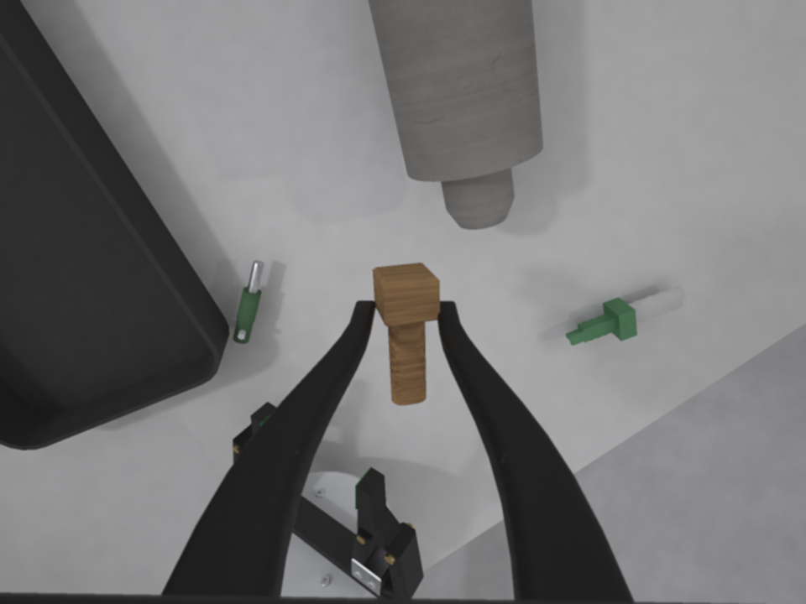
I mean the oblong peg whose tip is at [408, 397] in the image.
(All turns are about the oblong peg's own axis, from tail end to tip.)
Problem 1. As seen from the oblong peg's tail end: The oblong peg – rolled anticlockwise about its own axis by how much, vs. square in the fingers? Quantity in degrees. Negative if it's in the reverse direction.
15
